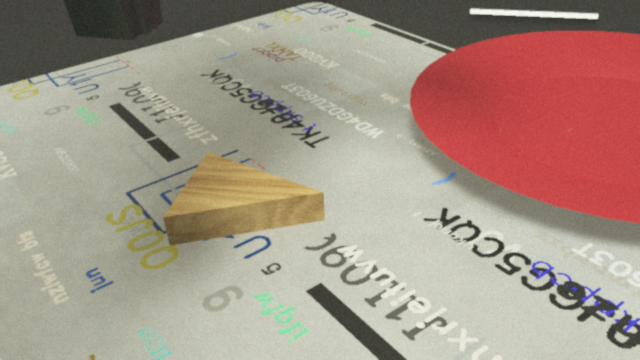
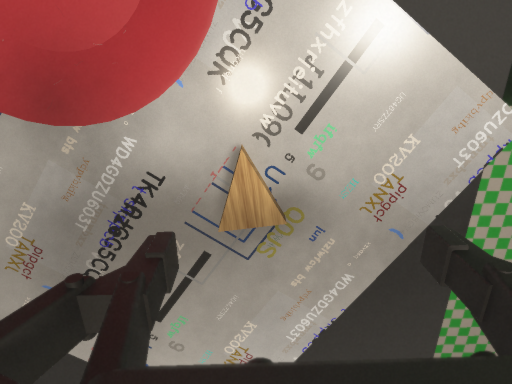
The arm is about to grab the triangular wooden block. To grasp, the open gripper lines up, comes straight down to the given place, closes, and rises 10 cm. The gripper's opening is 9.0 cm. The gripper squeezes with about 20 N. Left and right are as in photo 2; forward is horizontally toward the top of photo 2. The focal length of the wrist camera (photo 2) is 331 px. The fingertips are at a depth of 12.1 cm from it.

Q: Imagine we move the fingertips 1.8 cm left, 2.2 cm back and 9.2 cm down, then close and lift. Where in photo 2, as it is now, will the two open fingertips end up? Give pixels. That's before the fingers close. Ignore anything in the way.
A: [180, 203] and [319, 200]

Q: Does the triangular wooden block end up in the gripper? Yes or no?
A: Yes

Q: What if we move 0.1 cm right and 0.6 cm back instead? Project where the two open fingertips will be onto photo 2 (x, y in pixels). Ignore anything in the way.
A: [182, 265] and [422, 259]

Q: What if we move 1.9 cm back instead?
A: [181, 293] and [413, 287]

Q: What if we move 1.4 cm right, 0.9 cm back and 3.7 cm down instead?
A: [223, 225] and [409, 220]

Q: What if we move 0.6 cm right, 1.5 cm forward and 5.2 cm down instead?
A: [207, 166] and [388, 163]

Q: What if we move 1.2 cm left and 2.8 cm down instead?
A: [162, 217] and [366, 212]

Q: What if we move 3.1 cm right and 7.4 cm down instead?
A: [257, 180] and [412, 177]

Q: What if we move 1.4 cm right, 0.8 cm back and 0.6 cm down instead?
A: [218, 259] and [446, 253]
